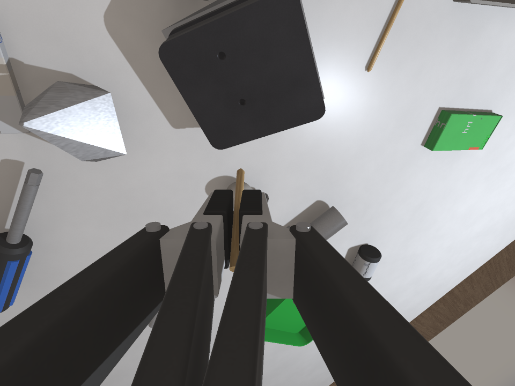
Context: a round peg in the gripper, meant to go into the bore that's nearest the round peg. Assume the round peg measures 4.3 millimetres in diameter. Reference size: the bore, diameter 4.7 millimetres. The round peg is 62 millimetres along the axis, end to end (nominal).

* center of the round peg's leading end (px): (240, 169)
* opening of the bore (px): (242, 102)
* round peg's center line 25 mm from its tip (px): (238, 202)
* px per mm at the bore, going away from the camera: 1.3
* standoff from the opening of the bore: 65.4 mm
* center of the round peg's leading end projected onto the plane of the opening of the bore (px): (246, 110)
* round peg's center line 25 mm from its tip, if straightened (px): (237, 201)

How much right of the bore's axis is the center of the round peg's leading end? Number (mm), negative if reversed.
+3.2

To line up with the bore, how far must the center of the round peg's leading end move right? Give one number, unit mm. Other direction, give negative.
-3.2

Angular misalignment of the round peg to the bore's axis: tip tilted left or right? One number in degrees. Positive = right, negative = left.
-1

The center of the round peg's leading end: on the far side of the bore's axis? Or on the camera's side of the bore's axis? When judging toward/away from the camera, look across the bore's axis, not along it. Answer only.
far side
